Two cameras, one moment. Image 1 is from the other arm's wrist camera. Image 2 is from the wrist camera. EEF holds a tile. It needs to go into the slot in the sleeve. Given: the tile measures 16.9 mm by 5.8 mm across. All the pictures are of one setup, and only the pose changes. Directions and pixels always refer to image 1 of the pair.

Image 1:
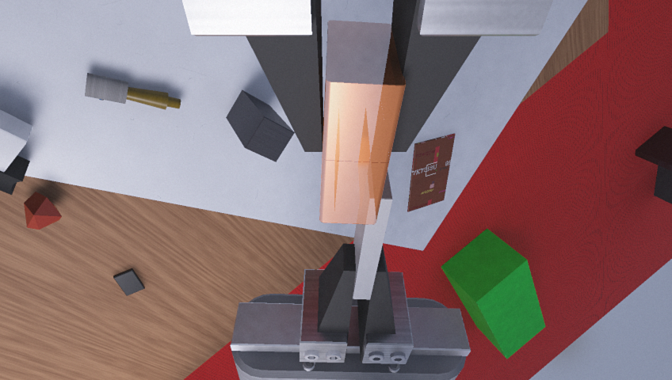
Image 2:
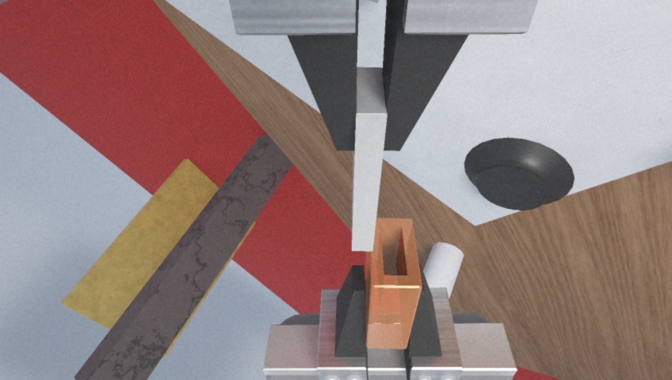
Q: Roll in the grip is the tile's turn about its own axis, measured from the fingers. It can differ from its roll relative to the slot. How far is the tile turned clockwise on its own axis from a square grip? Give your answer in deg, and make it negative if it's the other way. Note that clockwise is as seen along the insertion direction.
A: 0
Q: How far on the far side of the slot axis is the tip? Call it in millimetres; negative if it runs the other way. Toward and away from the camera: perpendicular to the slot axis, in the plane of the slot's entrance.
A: 7.7
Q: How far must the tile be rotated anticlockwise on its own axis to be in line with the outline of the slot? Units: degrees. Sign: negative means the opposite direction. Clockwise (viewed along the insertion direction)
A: 0
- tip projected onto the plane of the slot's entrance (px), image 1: x=379, y=171

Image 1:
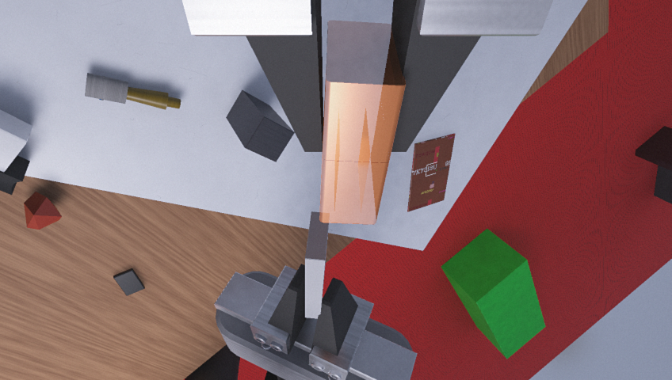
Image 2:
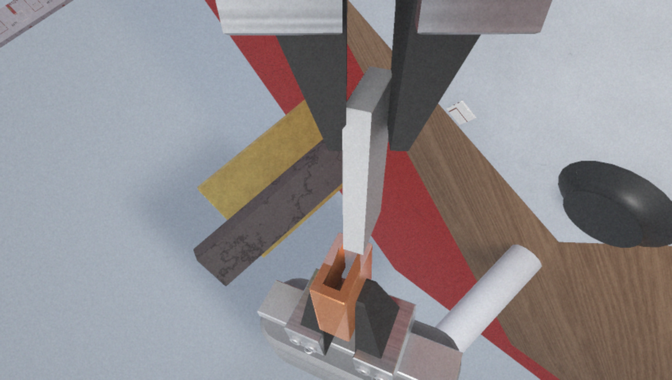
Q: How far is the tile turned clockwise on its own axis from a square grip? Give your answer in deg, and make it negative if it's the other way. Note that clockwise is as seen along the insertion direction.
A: 19
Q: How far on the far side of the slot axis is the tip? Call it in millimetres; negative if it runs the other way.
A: 1.9
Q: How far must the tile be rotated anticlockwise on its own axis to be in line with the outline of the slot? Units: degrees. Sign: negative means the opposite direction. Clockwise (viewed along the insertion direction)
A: -4
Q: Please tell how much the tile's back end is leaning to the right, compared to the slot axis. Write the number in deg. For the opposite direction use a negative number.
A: 0
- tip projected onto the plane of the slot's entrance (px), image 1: x=320, y=180

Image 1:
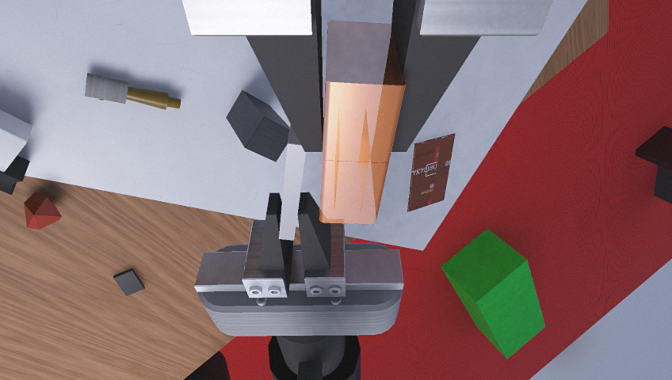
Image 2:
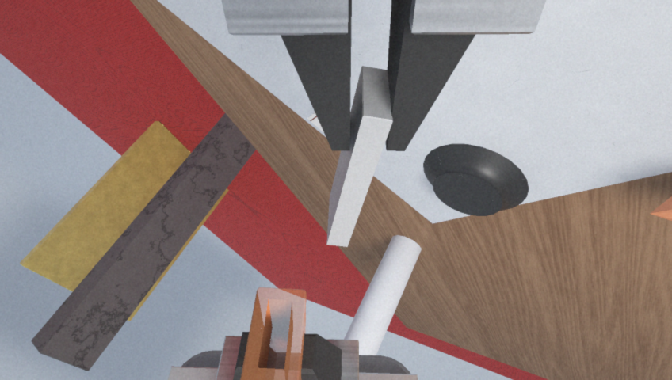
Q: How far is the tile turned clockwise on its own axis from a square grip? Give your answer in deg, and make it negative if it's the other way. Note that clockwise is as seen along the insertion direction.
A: 0
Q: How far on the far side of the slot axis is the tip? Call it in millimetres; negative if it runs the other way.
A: 31.5
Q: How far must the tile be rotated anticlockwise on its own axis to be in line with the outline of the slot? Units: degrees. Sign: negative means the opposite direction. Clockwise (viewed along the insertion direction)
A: 0
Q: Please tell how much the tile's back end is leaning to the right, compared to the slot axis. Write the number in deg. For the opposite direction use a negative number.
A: -6
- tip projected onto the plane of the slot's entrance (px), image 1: x=298, y=112

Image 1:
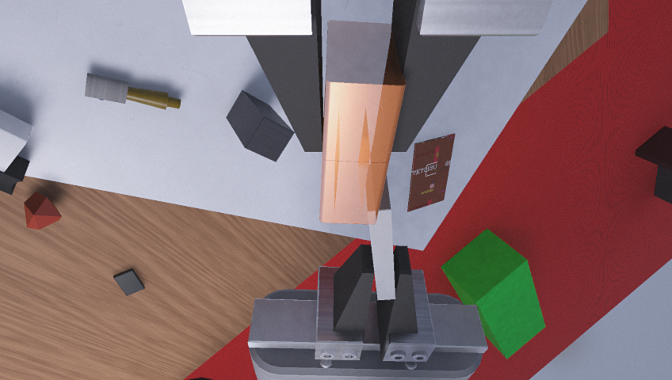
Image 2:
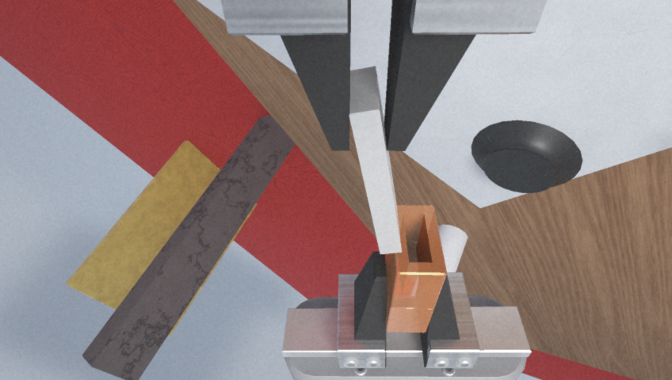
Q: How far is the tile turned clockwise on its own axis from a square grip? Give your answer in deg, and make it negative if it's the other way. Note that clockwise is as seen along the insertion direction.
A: 0
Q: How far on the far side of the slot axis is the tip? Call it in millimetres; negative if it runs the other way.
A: 3.1
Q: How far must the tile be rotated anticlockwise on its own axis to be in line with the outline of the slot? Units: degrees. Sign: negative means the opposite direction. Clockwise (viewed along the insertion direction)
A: 0
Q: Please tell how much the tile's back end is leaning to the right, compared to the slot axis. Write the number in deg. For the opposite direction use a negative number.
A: 11
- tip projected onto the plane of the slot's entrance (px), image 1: x=377, y=183

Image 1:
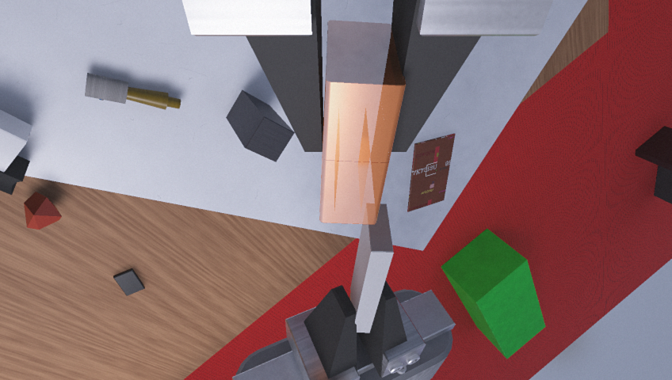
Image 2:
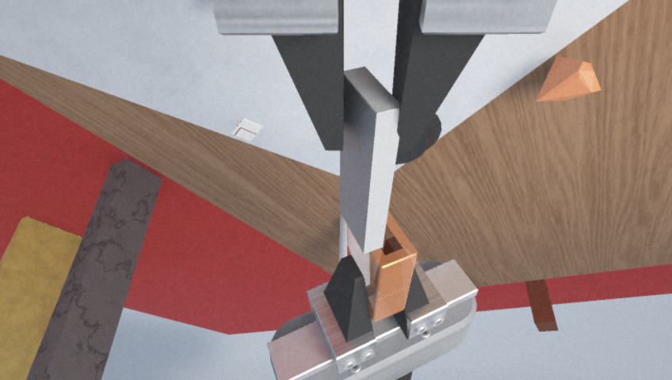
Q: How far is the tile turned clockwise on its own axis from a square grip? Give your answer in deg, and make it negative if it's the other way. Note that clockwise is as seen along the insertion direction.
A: -25
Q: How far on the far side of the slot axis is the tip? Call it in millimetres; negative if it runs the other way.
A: -1.9
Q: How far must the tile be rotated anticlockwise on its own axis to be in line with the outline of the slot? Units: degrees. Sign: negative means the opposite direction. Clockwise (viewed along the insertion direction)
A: 1
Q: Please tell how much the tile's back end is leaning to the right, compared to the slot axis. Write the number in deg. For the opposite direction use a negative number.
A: 0
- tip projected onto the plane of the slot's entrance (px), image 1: x=385, y=199

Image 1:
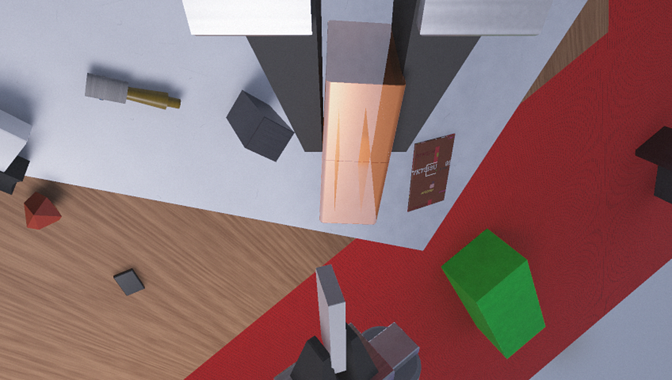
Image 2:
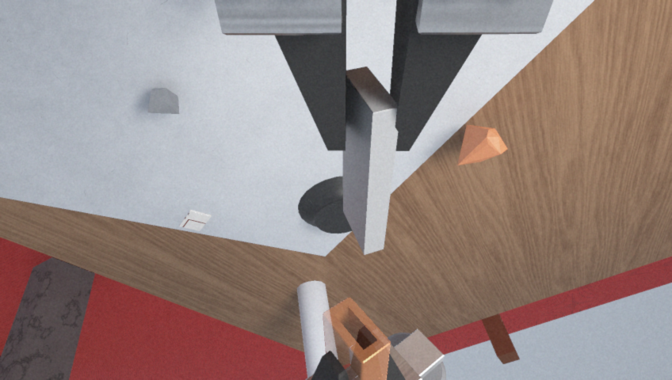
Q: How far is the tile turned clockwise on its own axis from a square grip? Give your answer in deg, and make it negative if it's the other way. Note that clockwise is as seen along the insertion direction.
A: -21
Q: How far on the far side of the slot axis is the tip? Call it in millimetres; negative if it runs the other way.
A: -0.2
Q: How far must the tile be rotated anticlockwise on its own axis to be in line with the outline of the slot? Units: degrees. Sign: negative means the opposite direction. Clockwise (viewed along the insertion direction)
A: 17
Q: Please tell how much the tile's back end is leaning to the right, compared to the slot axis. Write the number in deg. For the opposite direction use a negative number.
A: 5
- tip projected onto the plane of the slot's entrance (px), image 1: x=338, y=187
